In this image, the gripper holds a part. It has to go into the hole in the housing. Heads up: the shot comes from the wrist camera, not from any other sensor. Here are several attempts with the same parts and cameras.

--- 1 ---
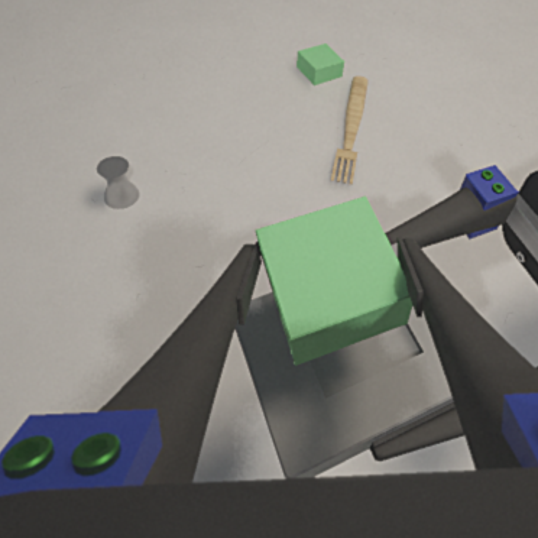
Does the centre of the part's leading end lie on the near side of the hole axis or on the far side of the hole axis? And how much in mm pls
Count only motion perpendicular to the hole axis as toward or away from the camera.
1.4 mm to the far side
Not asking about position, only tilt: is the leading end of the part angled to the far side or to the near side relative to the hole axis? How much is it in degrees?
1.2° to the far side
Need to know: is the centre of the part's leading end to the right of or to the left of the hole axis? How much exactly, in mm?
7.4 mm left
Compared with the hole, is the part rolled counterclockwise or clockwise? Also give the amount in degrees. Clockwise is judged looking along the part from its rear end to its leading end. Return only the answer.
4.0° clockwise
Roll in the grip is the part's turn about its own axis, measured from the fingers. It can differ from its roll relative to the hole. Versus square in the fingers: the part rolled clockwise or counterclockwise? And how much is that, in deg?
18.2° counterclockwise
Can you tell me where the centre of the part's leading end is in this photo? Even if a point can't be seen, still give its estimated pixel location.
(332, 292)
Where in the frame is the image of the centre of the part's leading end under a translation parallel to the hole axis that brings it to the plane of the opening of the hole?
(331, 320)
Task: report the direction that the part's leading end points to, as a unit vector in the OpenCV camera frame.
[0.00, 0.62, 0.79]

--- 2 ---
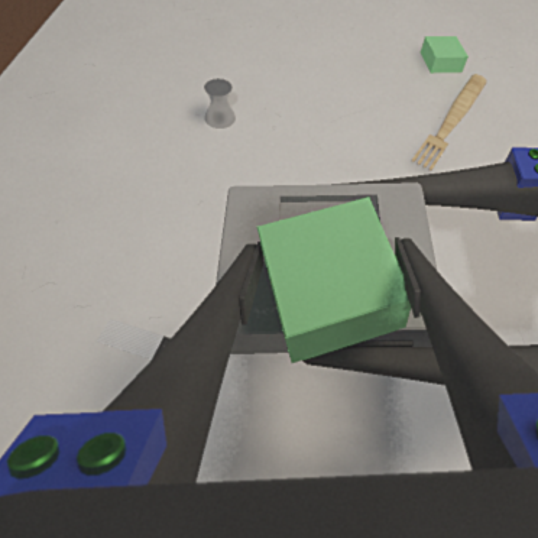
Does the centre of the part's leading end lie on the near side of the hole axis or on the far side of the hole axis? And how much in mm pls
22.0 mm to the near side
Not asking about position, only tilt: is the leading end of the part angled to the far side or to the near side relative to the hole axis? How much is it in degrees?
2.2° to the far side
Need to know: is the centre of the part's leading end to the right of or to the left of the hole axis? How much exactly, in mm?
0.9 mm right
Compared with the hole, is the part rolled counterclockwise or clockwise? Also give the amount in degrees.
15.5° counterclockwise
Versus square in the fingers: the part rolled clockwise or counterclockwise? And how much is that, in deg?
15.5° counterclockwise
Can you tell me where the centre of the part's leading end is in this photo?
(332, 292)
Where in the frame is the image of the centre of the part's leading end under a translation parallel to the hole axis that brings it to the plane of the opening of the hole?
(332, 294)
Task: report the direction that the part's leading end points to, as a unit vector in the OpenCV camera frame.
[0.00, 0.62, 0.79]

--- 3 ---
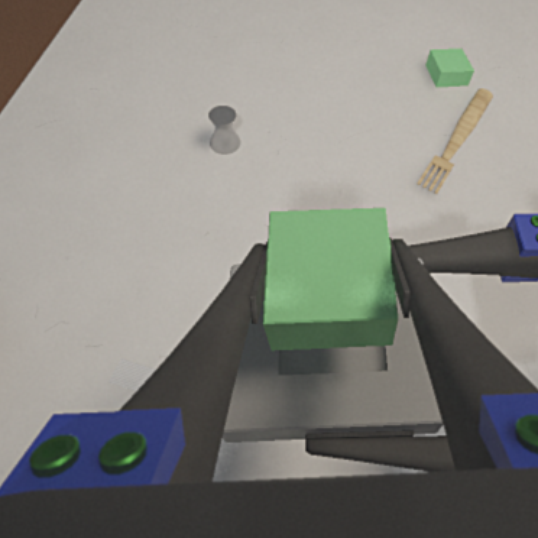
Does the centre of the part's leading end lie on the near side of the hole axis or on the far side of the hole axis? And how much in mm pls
0.0 mm
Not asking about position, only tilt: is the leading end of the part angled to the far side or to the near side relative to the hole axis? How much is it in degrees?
0.0°
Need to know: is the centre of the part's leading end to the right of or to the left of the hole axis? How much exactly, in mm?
0.0 mm
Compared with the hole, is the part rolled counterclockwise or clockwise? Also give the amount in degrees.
0.0°
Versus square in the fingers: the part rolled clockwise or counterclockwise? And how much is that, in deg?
0.0°
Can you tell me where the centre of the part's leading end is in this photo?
(330, 292)
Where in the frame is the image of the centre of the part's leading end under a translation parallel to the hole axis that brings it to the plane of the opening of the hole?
(331, 320)
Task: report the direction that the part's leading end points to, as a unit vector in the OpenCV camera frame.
[0.00, 0.62, 0.79]

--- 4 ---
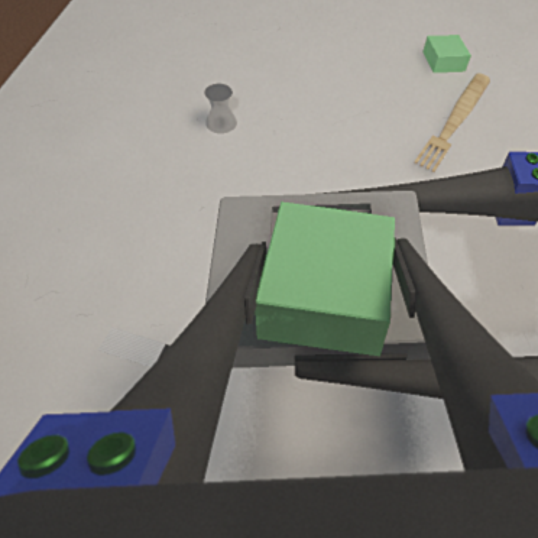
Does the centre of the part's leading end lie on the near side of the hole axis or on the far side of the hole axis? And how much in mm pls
19.2 mm to the near side
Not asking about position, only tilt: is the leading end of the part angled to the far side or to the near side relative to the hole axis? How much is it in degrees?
3.9° to the near side
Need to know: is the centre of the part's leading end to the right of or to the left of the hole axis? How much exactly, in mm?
0.5 mm right
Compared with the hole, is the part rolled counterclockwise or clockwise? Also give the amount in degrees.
8.7° clockwise
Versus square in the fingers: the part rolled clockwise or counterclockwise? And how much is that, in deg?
8.5° clockwise
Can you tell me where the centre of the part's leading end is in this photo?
(326, 294)
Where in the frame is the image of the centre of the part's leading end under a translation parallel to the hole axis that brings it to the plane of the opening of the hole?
(326, 298)
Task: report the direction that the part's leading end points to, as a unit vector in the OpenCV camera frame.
[-0.08, 0.70, 0.71]
